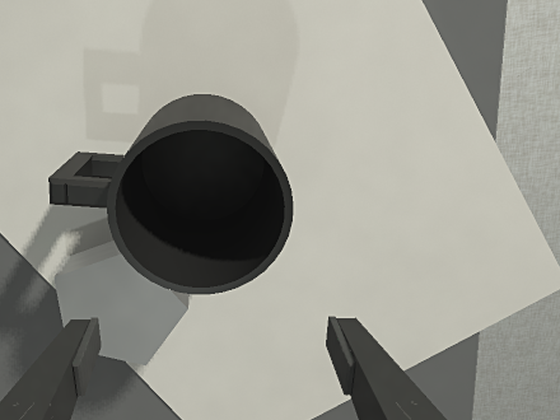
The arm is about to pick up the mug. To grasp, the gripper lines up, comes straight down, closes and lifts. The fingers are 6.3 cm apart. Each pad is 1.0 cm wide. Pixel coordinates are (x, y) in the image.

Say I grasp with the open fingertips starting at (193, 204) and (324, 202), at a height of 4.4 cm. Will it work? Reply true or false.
true
